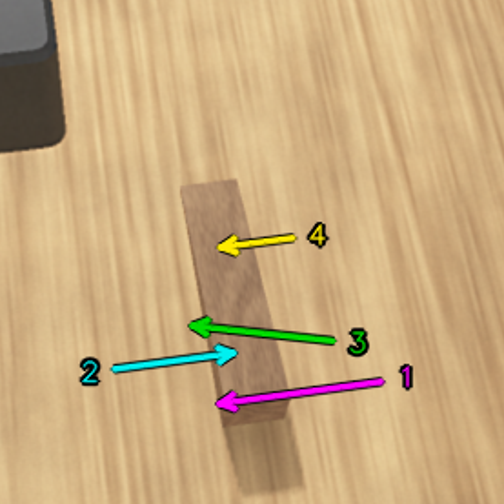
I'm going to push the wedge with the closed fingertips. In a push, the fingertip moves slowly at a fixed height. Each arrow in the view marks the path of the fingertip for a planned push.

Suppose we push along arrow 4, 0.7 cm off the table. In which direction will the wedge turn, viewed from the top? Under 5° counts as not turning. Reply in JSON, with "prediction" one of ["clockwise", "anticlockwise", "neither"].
{"prediction": "anticlockwise"}
